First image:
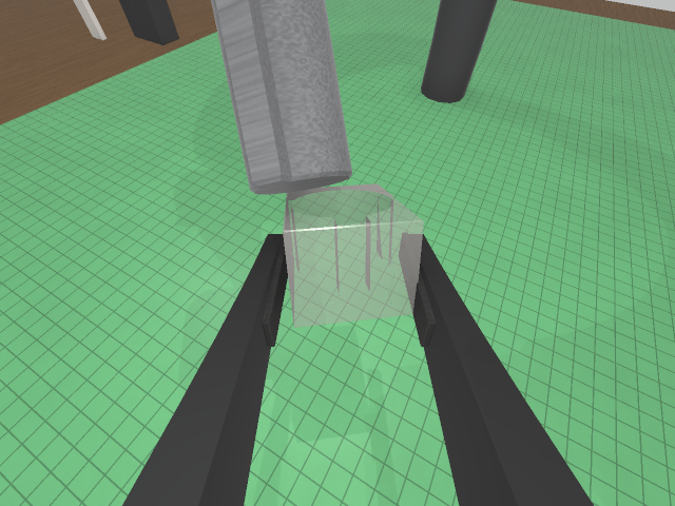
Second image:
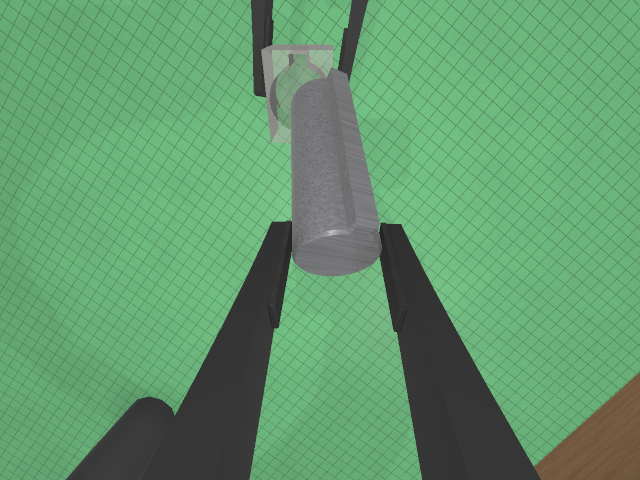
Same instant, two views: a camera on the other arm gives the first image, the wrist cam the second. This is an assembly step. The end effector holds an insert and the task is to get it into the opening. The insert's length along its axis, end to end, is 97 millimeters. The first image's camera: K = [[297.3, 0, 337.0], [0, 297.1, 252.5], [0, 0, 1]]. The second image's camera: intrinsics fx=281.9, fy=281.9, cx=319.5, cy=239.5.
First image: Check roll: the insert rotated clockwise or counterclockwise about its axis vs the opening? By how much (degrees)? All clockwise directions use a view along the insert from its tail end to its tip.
clockwise, 24°

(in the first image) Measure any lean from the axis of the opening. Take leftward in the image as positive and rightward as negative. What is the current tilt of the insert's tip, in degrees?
-7°

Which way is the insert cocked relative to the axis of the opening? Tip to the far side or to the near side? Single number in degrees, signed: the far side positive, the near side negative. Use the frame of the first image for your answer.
-18

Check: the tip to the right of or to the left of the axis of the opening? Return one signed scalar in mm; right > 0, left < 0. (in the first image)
-13

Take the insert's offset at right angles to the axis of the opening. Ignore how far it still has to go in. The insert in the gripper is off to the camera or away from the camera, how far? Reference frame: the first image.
Away from the camera, 1 mm.
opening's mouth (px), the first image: (341, 201)
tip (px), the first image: (302, 185)
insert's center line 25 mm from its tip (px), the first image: (288, 108)
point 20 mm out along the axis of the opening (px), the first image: (340, 138)
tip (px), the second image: (321, 108)
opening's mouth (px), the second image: (299, 101)
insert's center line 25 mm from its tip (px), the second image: (324, 136)
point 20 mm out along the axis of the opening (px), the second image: (295, 110)
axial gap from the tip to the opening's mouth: 6 mm
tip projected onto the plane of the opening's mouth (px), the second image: (321, 105)
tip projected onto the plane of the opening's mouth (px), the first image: (304, 202)

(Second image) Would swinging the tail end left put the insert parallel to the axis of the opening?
yes
